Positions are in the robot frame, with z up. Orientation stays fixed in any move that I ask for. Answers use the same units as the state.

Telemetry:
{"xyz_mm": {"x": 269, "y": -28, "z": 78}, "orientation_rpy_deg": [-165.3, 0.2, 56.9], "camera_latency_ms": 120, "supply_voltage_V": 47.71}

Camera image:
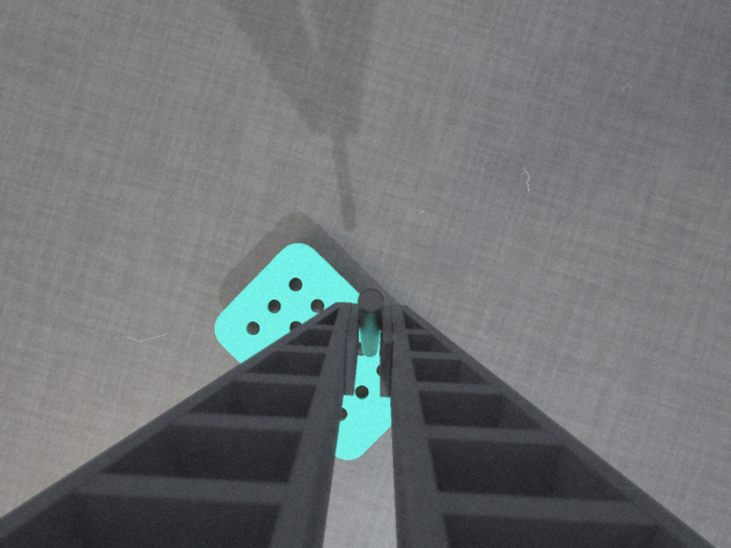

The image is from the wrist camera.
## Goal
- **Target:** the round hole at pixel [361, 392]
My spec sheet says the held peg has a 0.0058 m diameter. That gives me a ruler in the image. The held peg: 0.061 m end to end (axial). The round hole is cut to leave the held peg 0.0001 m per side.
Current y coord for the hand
-28
